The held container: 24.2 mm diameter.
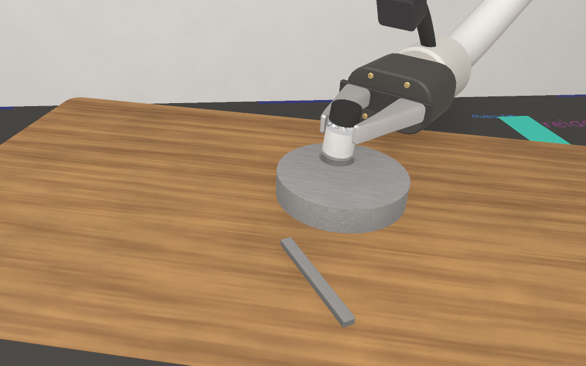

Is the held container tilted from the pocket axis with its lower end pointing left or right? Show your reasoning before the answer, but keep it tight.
Lower end at (336, 155)
30 mm back along its center line: (343, 121)
If it were straight, that would be at (340, 120)
The difference has a component of 3.5 px right
At about 1.33 px/mm, that's 3.5 / 1.33 = 2.6 mm
Its tail end leans asin(2.6 / 30) = 5° that way, so its lower end points left
Final answer: Left
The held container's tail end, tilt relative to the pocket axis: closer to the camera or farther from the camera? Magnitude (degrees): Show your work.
If it were straight, the held container would be seen about 63° from end-on
It's seen about 60° from end-on
Its tail end leans 63 - 60 = 3° closer to the camera, so its lower end points farther from the camera
Final answer: 3° closer
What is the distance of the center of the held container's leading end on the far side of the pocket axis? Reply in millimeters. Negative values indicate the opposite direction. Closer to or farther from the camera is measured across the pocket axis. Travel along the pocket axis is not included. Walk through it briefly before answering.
Lower end at (336, 155), pocket at (337, 157)
Gap along the axis ≈ 1.1 mm
Pushed straight in, it lands at (336, 156)
Its miss has a component of 0.9 px farther from the camera
Scale that way ≈ 0.58 px/mm
Offset = 0.9 / 0.58 = 1.6 mm
Final answer: 1.6
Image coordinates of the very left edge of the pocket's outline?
(320, 155)
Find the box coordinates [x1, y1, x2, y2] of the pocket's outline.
[320, 150, 353, 165]
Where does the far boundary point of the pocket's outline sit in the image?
(338, 150)
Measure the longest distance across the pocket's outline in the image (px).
33
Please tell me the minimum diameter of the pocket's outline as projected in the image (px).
15
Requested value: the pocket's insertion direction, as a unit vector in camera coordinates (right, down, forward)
[-0.05, 0.86, 0.51]
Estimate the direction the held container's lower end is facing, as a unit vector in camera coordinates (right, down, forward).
[-0.13, 0.82, 0.56]
